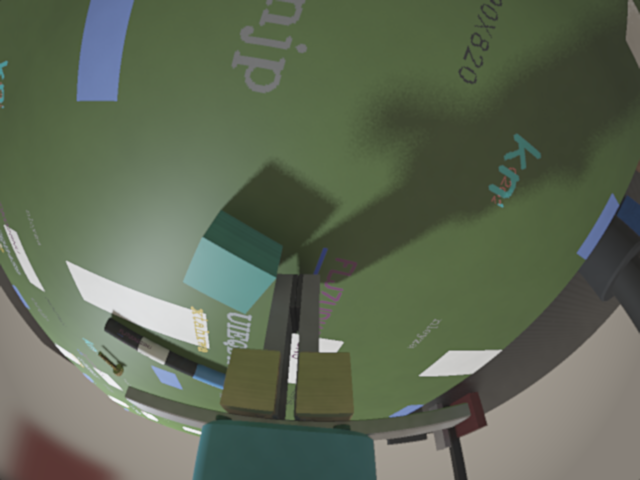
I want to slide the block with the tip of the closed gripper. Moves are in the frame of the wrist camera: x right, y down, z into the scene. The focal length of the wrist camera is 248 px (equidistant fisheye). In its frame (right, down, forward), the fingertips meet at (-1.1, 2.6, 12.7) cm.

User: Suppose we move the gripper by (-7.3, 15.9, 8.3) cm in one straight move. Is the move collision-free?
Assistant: Yes.
